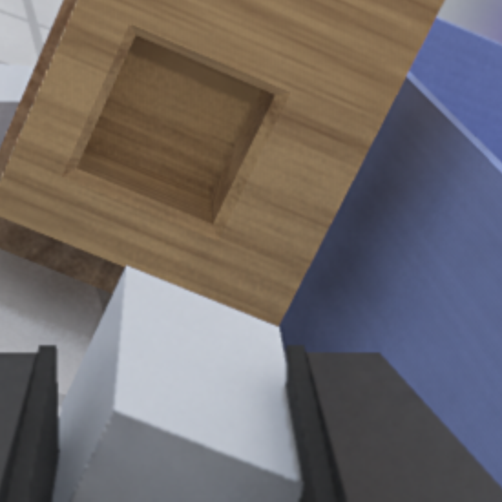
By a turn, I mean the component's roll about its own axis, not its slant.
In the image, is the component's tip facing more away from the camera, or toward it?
Away

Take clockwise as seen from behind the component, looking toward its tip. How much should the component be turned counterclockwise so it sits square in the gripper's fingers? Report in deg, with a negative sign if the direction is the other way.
23.8
